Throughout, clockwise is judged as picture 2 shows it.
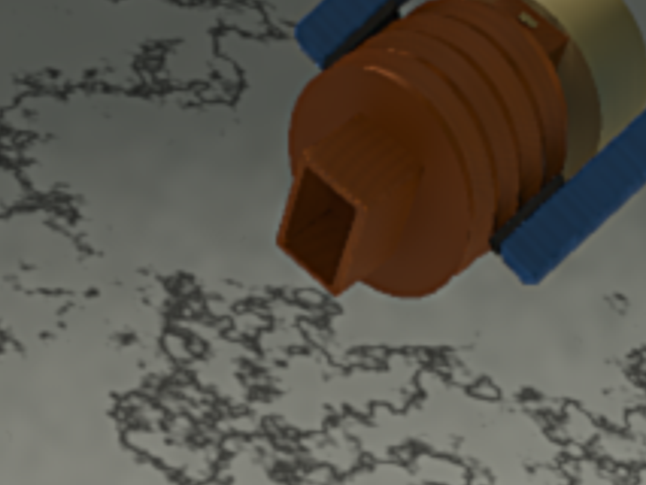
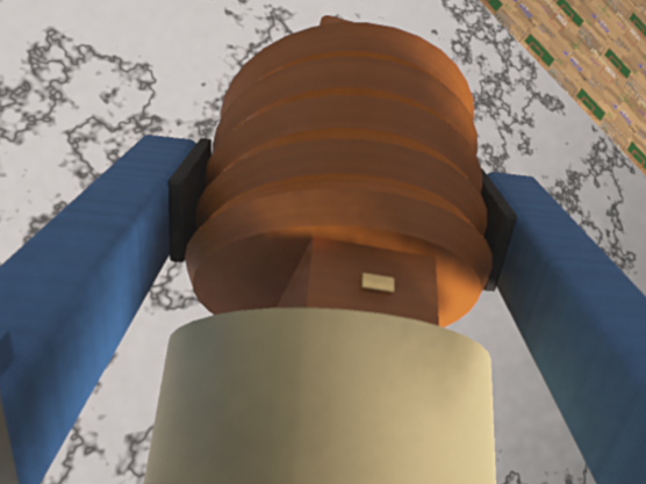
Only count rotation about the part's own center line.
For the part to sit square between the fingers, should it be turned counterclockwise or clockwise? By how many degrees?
counterclockwise, 9 degrees
